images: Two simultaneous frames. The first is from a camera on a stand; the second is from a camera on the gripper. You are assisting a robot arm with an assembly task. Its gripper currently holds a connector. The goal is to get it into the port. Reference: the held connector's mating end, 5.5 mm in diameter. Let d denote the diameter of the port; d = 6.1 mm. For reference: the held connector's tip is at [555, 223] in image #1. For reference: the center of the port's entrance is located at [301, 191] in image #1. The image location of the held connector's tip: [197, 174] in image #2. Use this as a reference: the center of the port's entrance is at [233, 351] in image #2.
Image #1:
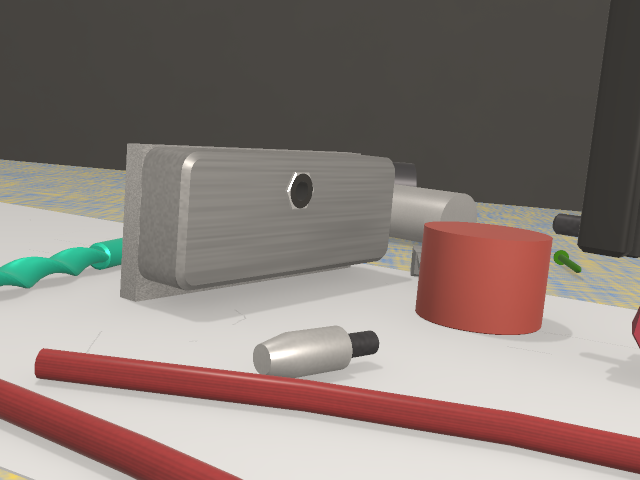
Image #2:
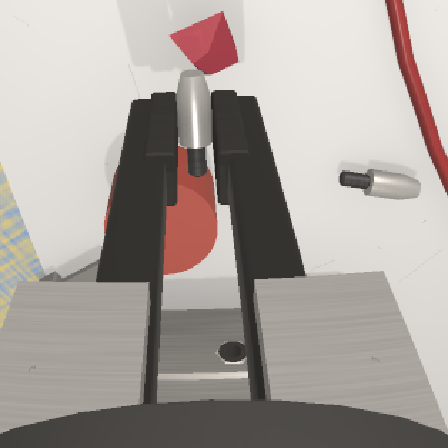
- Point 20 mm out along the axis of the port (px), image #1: [354, 199]
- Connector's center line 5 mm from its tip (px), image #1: [574, 225]
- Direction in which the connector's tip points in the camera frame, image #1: [-0.81, -0.15, 0.57]
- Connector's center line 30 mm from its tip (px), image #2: [192, 78]
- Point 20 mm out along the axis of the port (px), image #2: [234, 312]
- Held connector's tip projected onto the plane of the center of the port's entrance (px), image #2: [200, 353]
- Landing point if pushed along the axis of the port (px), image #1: [325, 189]
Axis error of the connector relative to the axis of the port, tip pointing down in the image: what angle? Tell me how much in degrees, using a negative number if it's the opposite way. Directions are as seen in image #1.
0
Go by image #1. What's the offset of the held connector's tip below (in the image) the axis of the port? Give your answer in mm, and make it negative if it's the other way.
-2
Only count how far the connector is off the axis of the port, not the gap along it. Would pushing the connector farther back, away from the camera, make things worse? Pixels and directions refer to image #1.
Yes
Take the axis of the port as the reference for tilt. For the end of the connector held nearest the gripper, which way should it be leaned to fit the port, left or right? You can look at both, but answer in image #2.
right
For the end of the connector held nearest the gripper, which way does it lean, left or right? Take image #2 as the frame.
left
